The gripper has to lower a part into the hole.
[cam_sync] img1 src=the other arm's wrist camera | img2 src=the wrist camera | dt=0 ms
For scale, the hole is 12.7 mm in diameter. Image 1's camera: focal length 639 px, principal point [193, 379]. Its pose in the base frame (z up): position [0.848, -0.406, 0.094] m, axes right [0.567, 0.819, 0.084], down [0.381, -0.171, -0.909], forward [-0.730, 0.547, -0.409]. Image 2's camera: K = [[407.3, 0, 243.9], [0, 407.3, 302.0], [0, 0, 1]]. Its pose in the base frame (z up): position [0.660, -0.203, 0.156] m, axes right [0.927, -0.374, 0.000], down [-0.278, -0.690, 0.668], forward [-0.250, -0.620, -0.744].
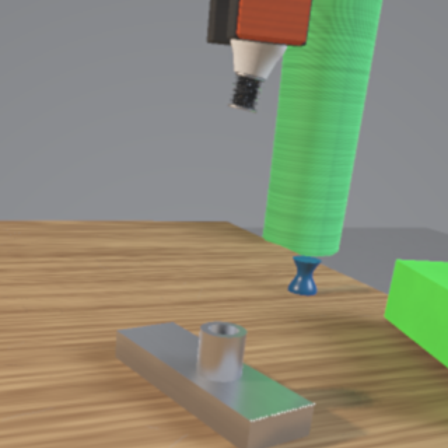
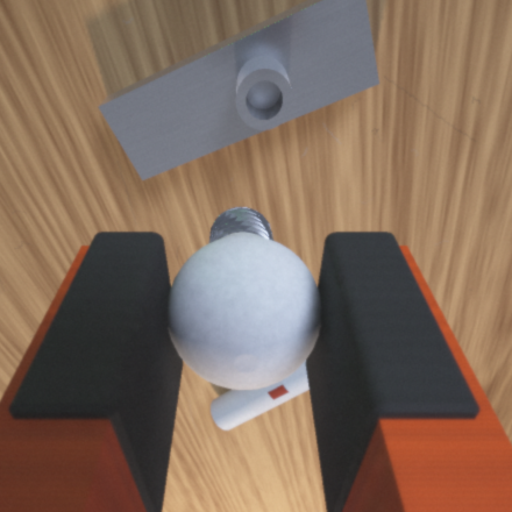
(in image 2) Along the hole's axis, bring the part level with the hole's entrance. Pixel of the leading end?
[242, 100]
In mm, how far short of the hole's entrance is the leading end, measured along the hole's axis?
85 mm
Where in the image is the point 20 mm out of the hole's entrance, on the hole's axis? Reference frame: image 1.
[228, 283]
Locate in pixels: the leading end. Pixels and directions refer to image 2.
[240, 235]
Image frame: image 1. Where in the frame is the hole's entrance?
[223, 329]
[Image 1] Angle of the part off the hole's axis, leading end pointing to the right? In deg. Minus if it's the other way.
-8
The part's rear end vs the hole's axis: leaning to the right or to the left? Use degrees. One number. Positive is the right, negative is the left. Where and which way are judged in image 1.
+8
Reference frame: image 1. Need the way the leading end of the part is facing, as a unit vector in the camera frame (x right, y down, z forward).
[-0.23, 0.89, 0.39]
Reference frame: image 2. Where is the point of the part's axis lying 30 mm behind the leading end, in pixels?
[245, 333]
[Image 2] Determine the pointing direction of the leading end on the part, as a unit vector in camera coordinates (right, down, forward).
[-0.03, -0.56, 0.83]
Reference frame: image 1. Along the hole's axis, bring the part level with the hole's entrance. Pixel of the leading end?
[219, 323]
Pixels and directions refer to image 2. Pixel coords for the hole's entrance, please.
[264, 100]
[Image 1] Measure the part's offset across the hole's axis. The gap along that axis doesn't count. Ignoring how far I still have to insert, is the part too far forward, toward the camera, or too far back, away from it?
It's too far back.
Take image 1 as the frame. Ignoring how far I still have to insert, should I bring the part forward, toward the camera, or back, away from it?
I should bring it forward.
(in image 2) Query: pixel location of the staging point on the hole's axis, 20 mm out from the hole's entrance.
[266, 120]
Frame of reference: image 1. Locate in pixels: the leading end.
[242, 109]
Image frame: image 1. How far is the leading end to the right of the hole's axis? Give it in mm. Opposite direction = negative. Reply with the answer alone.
-2
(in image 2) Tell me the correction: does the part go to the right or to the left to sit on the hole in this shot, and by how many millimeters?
To the right, 8 millimeters
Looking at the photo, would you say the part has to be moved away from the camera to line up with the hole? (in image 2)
Yes
